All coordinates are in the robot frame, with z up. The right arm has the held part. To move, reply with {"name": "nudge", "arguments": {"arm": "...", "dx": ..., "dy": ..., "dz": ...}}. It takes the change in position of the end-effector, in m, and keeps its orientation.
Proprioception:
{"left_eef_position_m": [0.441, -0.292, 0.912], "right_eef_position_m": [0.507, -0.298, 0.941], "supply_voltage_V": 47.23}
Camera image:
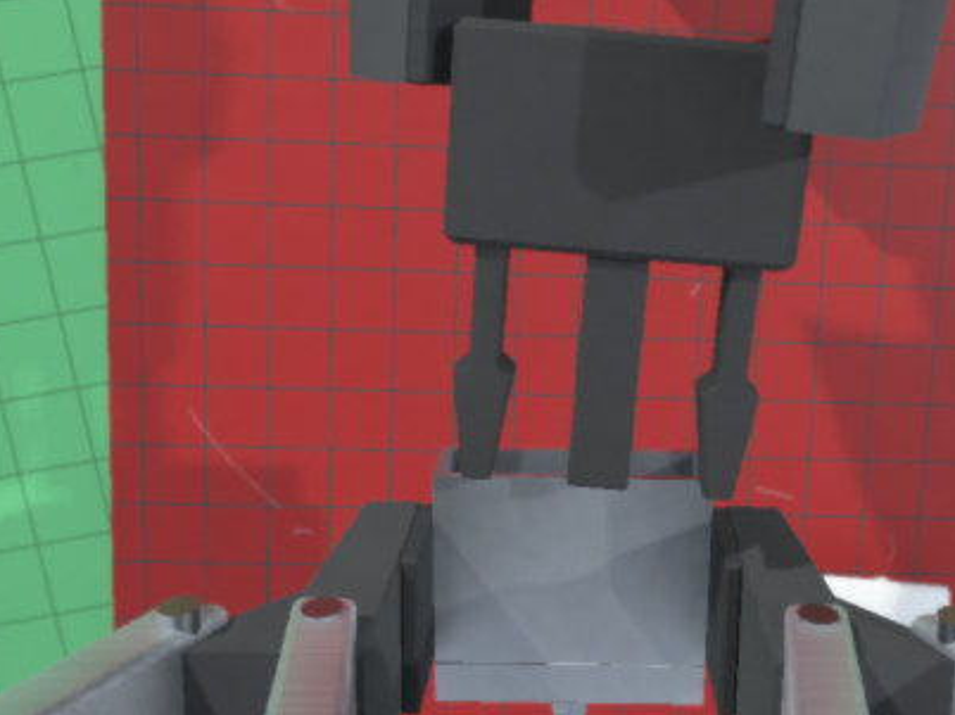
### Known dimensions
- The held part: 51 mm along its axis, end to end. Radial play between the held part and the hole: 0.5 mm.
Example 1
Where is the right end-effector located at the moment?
[0.507, -0.298, 0.941]
